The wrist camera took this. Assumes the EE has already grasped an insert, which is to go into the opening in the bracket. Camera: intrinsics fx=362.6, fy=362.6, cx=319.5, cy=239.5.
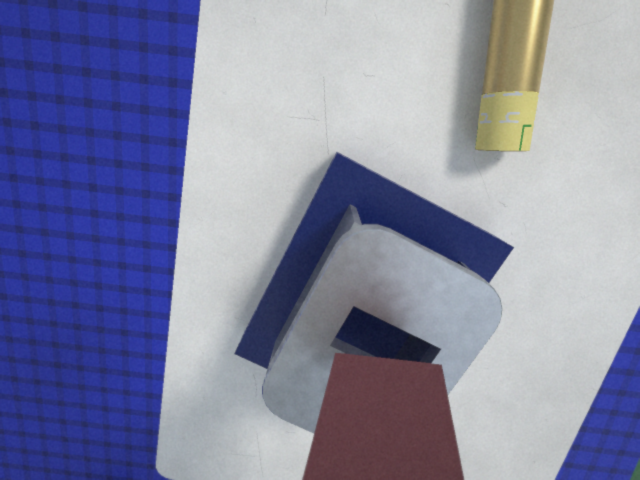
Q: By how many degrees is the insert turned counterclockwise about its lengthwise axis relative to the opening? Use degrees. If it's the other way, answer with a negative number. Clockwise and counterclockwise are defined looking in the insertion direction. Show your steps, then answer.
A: Across its tip, its midline runs from [335, 373] to [439, 386]
Matched to the opening, that would run from [340, 354] to [431, 404]
So it's rolled about 27° counterclockwise
Answer: 27
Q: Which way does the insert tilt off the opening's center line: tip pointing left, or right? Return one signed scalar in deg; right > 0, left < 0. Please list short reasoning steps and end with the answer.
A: Tip at [385, 379]
30 mm back along its center line: [383, 460]
If it were straight, that would be at [403, 459]
The difference has a component of 20.3 px left
At about 4.16 px/mm, that's 20.3 / 4.16 = 4.9 mm
Its tail end leans asin(4.9 / 30) = 9° that way, so its tip points right
Answer: 9
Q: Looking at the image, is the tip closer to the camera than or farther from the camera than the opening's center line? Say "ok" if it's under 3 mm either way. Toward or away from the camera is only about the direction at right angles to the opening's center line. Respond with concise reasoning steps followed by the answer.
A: Tip at [385, 379], opening at [385, 347]
Gap along the axis ≈ 10.4 mm
Pushed straight in, it lands at [381, 360]
Its miss has a component of 12.0 px farther from the camera
Scale that way ≈ 2.55 px/mm
Offset = 12.0 / 2.55 = 4.7 mm
Answer: Farther
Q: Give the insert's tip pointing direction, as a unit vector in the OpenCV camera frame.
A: [0.19, -0.30, 0.94]
